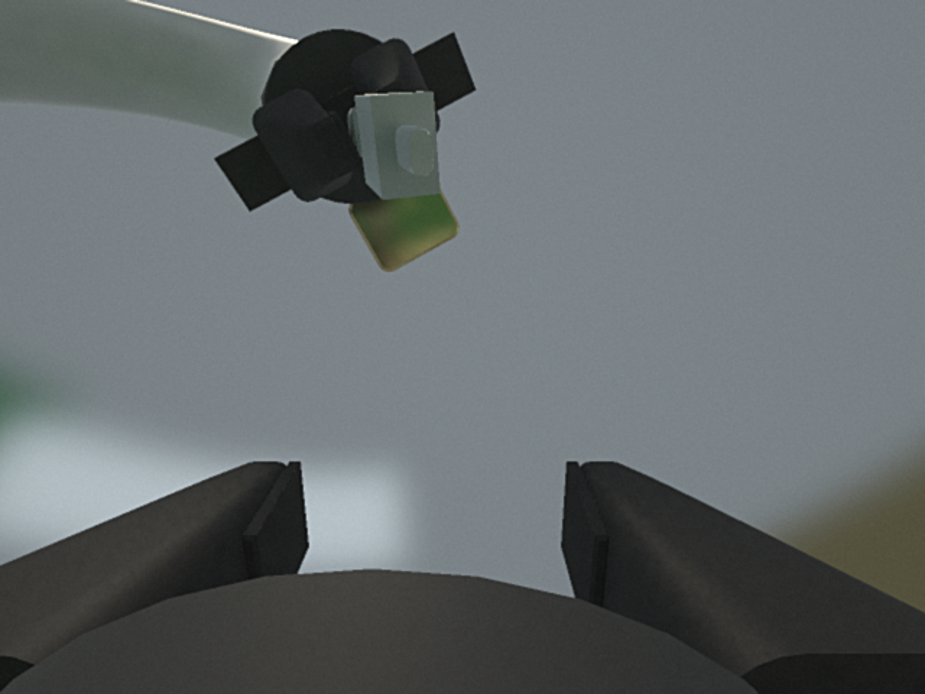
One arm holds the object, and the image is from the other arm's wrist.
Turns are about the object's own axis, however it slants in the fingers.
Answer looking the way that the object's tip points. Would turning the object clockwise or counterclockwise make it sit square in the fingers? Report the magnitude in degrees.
clockwise, 22 degrees
